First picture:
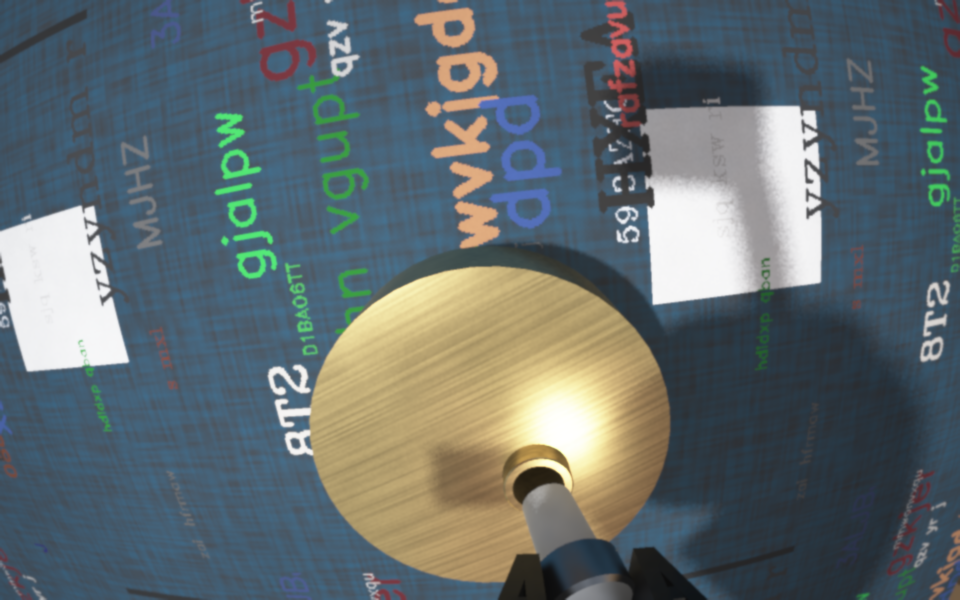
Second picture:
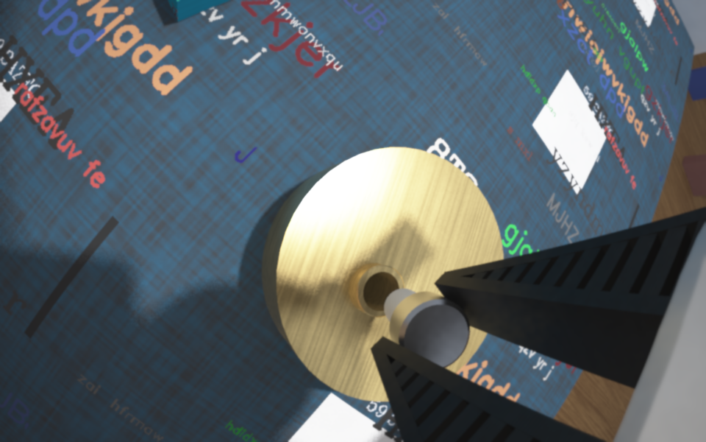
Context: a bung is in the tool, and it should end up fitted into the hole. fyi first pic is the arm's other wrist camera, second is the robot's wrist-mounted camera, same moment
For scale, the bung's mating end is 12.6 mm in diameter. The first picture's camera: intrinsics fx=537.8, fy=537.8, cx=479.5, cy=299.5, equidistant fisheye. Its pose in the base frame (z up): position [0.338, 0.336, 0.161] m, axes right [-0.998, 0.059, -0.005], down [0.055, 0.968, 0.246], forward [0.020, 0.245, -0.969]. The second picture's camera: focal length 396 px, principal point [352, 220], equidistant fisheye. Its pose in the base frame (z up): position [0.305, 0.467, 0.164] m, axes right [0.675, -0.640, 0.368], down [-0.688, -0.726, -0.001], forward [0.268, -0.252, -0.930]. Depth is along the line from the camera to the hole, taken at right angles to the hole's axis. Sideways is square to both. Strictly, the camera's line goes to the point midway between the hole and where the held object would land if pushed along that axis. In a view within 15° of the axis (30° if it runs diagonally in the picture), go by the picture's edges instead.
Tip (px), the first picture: [547, 502]
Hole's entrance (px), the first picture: [538, 487]
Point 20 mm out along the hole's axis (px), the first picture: [547, 538]
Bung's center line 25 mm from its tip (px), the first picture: [583, 586]
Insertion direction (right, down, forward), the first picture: [0.01, -0.25, 0.97]
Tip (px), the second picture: [402, 307]
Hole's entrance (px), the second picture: [381, 291]
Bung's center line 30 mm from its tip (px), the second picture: [436, 336]
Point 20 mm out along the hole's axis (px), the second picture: [412, 302]
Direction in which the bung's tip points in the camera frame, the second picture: [-0.14, -0.02, 0.99]
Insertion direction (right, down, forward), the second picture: [-0.37, 0.00, 0.93]
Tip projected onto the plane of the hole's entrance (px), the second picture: [386, 300]
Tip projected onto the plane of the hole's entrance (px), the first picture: [542, 476]
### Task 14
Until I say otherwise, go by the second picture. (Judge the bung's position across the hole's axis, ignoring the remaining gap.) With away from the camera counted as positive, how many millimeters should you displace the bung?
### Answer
-2.8 mm
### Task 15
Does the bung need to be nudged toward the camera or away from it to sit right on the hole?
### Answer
Toward it
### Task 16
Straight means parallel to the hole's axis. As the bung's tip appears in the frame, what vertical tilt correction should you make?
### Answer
Tip tilted down
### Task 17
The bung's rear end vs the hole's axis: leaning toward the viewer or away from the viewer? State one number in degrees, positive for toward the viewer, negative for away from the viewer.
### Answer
12
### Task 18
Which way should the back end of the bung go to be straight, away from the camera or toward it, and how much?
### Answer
Away from the camera, 12 degrees.
